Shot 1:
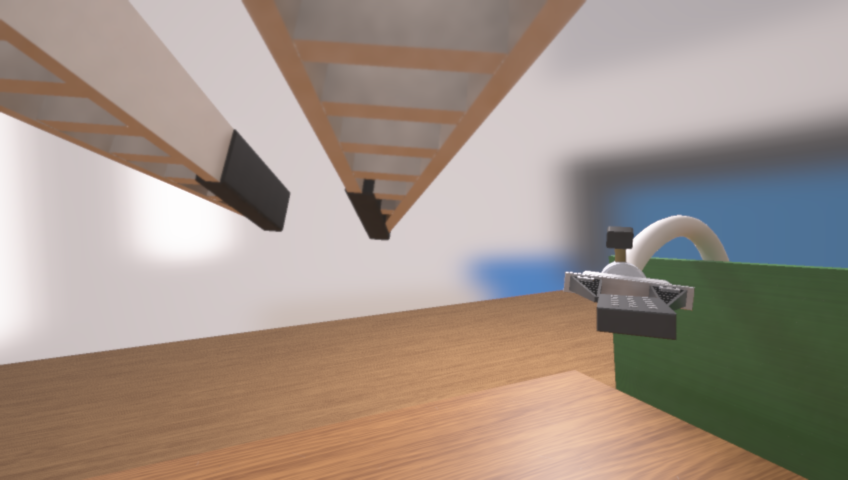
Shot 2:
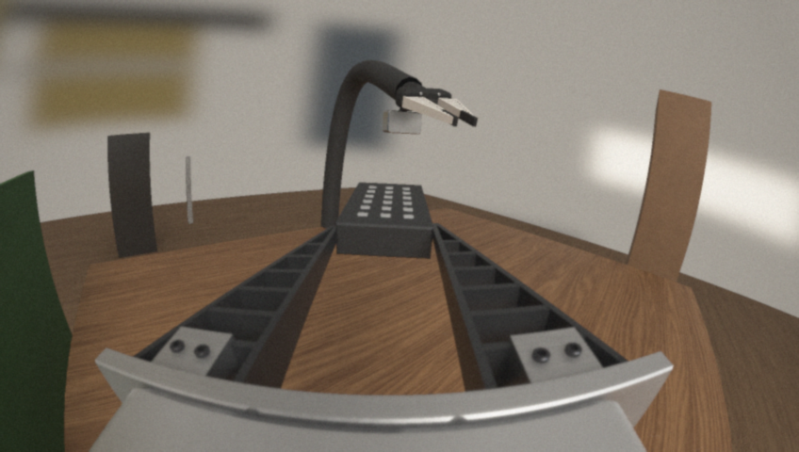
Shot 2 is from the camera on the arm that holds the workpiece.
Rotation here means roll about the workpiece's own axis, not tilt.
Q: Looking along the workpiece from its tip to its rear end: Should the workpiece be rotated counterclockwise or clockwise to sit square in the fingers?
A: clockwise
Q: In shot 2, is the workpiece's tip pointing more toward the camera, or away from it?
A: away
